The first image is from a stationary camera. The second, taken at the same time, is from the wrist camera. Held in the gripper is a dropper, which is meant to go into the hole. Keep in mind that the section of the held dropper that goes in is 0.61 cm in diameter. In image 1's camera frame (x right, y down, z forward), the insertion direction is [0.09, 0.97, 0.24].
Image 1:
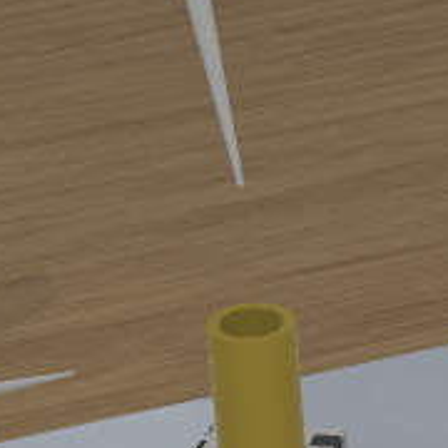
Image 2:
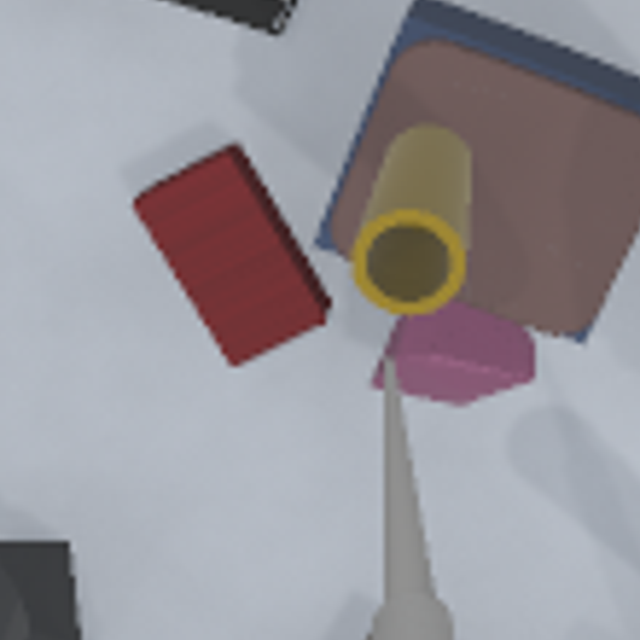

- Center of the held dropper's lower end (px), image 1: (241, 185)
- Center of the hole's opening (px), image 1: (250, 322)
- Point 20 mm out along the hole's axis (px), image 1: (242, 223)
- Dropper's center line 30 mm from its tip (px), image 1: (205, 29)
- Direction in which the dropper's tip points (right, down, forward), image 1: [0.22, 0.97, -0.05]
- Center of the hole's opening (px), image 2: (408, 263)
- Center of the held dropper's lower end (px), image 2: (389, 360)
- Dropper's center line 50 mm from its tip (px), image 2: (410, 602)
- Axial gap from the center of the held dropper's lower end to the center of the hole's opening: 24 mm
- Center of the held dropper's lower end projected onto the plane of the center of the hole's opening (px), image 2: (398, 314)
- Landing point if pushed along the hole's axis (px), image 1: (251, 303)
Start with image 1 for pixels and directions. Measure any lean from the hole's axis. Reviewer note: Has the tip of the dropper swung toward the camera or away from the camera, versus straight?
The tip has swung 17° toward the camera.
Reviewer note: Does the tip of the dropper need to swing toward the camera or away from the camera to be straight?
The tip needs to swing 17° away from the camera.
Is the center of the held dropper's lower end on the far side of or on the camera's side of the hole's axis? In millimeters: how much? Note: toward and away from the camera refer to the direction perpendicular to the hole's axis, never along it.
Far side, 8 mm
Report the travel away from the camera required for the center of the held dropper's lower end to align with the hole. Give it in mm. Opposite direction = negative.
-8
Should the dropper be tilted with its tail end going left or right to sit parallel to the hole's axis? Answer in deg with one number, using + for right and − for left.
+8
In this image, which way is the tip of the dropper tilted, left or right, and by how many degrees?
Right, 8 degrees
